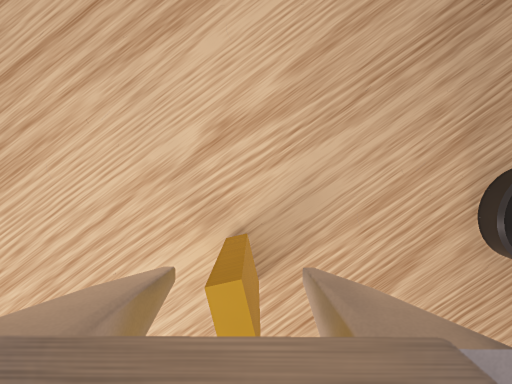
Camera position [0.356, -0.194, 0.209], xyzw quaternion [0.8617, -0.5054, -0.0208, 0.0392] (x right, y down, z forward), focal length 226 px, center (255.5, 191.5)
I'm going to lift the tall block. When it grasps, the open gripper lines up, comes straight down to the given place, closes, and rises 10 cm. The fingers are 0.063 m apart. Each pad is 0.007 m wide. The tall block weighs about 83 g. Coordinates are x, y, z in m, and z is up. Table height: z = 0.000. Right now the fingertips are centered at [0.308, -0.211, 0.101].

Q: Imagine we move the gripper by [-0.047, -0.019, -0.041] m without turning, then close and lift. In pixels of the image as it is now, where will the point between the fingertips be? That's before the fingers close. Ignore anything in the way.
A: [234, 318]

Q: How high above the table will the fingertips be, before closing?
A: 0.060 m

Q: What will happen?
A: It's held firmly, and lifts cleanly.
